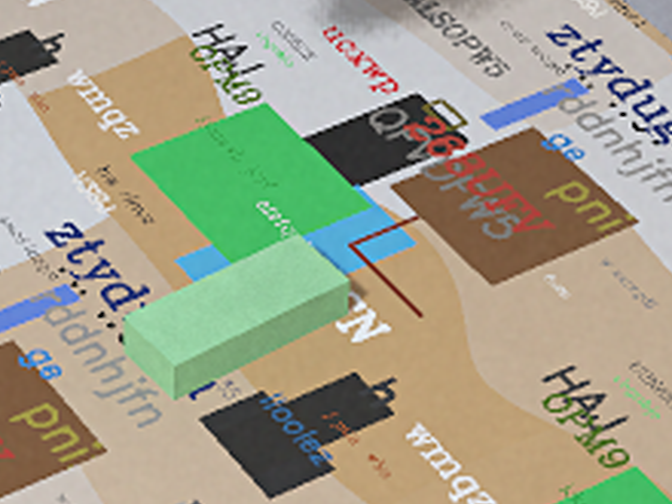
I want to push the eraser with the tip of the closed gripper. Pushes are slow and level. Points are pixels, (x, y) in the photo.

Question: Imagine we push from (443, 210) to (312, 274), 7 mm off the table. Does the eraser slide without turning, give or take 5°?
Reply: Yes
